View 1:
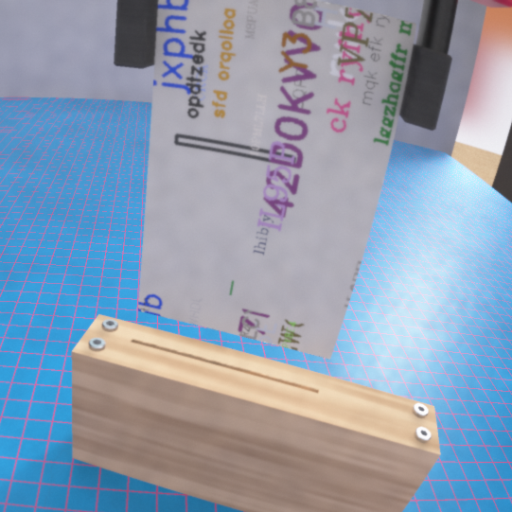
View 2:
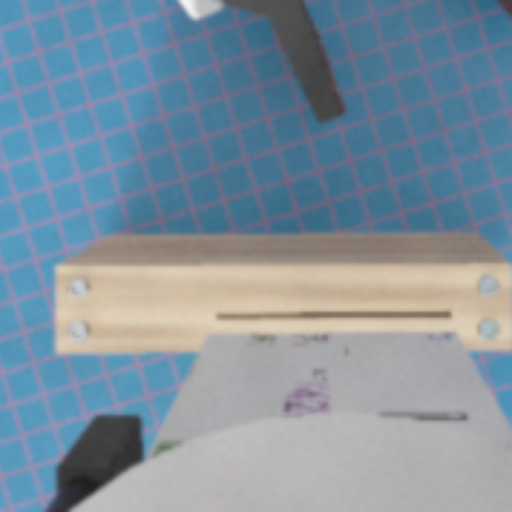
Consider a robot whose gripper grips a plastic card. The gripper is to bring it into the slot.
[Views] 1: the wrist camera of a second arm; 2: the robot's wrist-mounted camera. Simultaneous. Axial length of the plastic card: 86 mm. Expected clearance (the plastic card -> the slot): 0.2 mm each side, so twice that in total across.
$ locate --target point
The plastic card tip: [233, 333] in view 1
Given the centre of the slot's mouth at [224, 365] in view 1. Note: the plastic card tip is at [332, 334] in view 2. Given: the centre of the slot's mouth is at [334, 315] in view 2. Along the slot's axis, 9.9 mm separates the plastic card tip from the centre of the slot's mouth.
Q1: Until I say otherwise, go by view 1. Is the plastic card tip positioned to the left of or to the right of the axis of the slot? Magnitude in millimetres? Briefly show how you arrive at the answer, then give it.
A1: Tip at [233, 333], slot at [224, 365]
Gap along the axis ≈ 9.9 mm
Pushed straight in, it lands at [227, 362]
Its miss has a component of 2.2 px right
Scale that way ≈ 3.58 px/mm
Offset = 2.2 / 3.58 = 0.6 mm
Answer: 0.6 mm right
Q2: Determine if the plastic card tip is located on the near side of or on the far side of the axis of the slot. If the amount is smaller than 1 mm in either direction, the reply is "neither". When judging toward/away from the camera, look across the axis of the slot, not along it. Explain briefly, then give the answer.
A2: View 1: tip at [233, 333], slot at [224, 365]
View 2: tip at [332, 334], slot at [334, 315]
Let g be the gap along the axis, d the offset away from view 1's camera, and s the offset to the right in view 1
s ≈ 0.6 mm
In view 1 it looks 8.7 mm out along the axis: 0.79 g + 0.61 d = 8.7
In view 2 it looks 4.0 mm out along the axis: 0.25 g + 0.97 d + 0.07 s = 4.0
Solving: g = 9.8 mm, d = 1.6 mm
Answer: far side
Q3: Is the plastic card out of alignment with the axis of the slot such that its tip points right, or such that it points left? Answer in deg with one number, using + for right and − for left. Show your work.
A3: Tip at [233, 333]
50 mm back along its center line: [266, 153]
If it were straight, that would be at [269, 153]
The difference has a component of 3.4 px left
At about 4.48 px/mm, that's 3.4 / 4.48 = 0.8 mm
Its tail end leans asin(0.8 / 50) = 1° that way, so its tip points right
Answer: 1
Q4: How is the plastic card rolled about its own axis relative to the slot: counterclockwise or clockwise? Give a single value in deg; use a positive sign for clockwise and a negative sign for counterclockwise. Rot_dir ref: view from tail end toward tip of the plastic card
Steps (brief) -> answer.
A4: Across its tip, its midline runs from [143, 311] to [325, 357]
Matched to the slot, that would run from [143, 311] to [325, 357]
So it's rolled about 0°
Answer: 0
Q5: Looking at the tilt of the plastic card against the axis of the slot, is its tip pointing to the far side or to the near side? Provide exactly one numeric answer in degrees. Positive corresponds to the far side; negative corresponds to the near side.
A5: 0
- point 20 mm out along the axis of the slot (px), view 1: [237, 304]
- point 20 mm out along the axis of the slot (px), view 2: [334, 340]
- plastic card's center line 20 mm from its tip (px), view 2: [333, 362]
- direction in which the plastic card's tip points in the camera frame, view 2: [-0.02, 0.00, 1.00]
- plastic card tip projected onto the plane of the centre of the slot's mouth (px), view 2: [332, 322]
